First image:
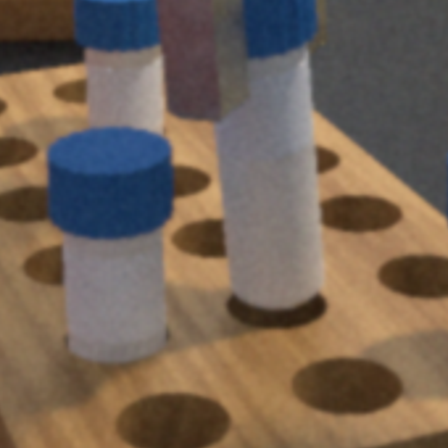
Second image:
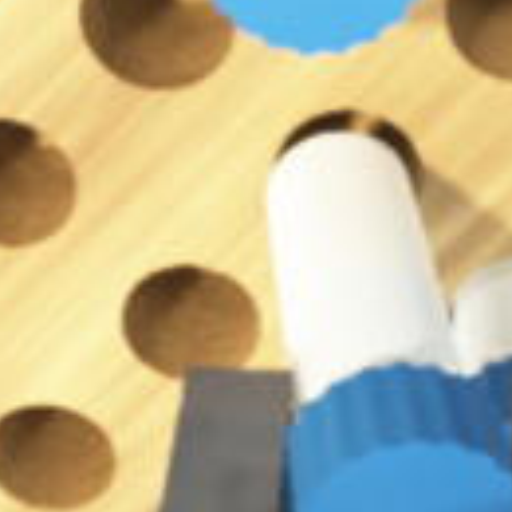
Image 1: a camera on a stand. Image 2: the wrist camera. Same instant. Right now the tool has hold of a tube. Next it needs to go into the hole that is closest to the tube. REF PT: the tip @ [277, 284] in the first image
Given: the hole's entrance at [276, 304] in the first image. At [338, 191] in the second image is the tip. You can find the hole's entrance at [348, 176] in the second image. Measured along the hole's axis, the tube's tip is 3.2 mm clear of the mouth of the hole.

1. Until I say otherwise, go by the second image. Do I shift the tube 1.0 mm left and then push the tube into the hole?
No. That move goes the wrong way. Tilt the tube's back end 8° left, pivoting on its tip. Move the tube 1.0 mm right. Then guide it straight in.
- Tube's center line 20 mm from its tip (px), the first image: [268, 179]
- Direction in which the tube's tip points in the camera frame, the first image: [0.10, 0.92, 0.37]
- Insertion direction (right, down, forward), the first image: [0.03, 0.97, 0.26]
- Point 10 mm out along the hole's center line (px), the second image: [344, 221]
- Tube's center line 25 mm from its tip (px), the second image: [364, 317]
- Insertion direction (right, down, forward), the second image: [0.01, -0.49, 0.87]
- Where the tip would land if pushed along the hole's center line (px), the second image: [339, 177]
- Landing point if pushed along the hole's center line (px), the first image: [278, 302]
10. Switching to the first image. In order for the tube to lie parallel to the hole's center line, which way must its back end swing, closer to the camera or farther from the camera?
Farther
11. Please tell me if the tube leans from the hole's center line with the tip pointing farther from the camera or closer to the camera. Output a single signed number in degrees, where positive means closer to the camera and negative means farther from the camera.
-7
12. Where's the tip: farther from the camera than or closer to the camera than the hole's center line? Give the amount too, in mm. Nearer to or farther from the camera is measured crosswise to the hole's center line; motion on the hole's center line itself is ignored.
1.0 mm farther
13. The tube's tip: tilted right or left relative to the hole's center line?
Right
